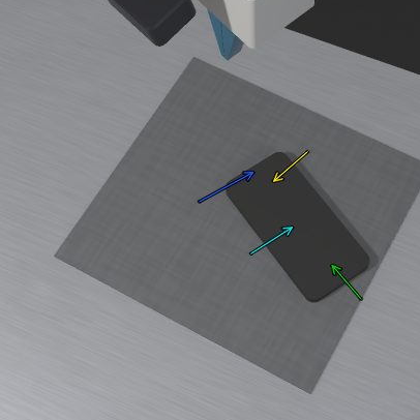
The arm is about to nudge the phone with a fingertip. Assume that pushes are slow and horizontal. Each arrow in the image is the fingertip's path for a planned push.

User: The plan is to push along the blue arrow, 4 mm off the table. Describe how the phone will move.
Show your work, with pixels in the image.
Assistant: The push goes from [199, 201] to [253, 172].
In the image, it goes mostly right.
The center of mass is at [296, 224].
The push's line passes above the center of mass.
Pushing right, above the center of mass, turns it clockwise.
Answer: It slides, and turns clockwise by about 20° (seen from above).
